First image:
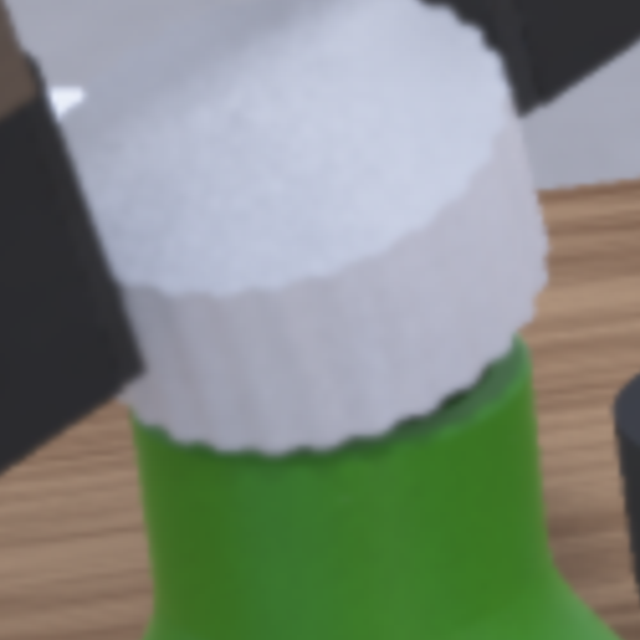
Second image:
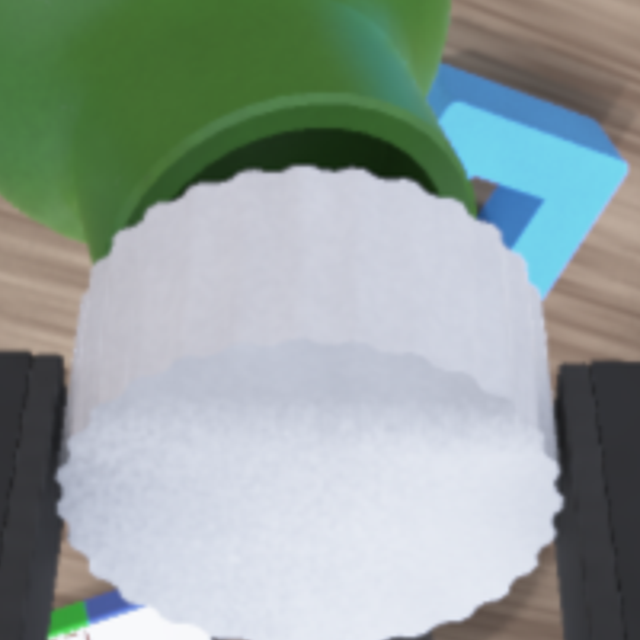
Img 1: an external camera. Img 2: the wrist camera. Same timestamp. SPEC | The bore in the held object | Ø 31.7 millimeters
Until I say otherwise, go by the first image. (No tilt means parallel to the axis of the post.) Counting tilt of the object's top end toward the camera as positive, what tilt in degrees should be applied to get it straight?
-16°
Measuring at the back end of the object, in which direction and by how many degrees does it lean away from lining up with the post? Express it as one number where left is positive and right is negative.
+8°
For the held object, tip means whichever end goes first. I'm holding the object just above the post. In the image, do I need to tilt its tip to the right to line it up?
No
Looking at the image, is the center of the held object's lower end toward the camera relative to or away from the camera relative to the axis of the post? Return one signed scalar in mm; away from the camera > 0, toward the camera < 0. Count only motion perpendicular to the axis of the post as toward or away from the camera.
-1.2
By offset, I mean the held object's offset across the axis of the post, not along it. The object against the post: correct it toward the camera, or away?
away
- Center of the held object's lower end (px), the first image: (321, 290)
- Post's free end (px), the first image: (329, 369)
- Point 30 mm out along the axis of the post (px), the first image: (289, 5)
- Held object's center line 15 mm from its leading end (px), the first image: (274, 141)
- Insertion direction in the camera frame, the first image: [0.05, 0.92, 0.39]
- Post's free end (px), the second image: (295, 262)
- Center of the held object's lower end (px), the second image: (311, 331)
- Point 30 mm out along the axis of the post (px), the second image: (409, 538)
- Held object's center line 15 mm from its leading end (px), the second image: (308, 498)
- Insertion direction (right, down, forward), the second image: [-0.26, -0.44, 0.86]
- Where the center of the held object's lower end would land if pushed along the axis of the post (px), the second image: (288, 273)
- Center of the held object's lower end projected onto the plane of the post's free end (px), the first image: (330, 375)
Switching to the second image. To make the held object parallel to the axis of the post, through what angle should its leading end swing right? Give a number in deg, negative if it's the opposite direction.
-18
